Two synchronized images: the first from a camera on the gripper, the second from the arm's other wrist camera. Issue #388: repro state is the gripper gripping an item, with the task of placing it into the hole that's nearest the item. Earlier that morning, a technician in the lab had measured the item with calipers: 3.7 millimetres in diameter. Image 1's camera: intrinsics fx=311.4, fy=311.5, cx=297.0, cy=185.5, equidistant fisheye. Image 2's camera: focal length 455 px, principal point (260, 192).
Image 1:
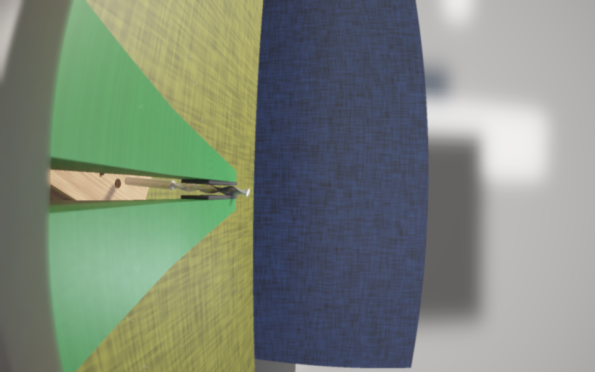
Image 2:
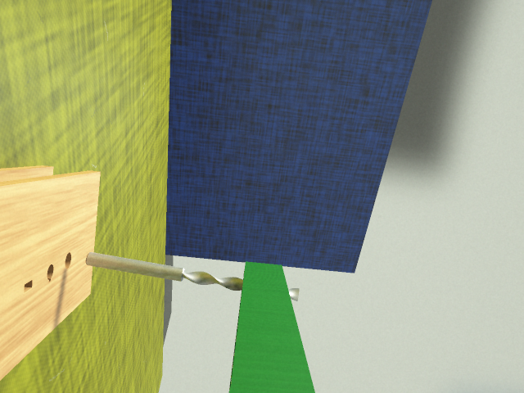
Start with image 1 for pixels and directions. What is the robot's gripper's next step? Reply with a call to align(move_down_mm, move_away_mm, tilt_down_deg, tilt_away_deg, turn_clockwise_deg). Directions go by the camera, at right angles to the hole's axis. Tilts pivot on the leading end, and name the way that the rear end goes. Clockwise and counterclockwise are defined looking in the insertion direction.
align(1.3, -0.1, -3, 3, 0)

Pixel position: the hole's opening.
(117, 183)

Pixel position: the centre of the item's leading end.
(126, 180)

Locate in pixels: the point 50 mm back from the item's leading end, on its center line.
(226, 190)

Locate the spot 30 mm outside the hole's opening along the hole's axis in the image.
(171, 184)

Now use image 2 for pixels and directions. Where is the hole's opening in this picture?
(68, 260)

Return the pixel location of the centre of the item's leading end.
(87, 258)

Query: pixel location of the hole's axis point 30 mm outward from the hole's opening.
(178, 271)

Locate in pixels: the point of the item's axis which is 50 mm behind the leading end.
(267, 289)

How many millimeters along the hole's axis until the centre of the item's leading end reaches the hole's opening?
5 mm

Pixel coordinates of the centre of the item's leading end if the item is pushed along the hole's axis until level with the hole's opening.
(67, 256)

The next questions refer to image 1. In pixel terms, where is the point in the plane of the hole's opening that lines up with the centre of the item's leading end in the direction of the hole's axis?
(118, 180)

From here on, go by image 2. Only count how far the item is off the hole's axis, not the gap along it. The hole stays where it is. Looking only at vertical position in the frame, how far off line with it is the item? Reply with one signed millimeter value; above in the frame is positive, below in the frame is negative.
+1 mm

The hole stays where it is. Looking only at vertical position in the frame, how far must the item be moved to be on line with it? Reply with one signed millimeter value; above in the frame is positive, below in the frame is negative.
-1 mm
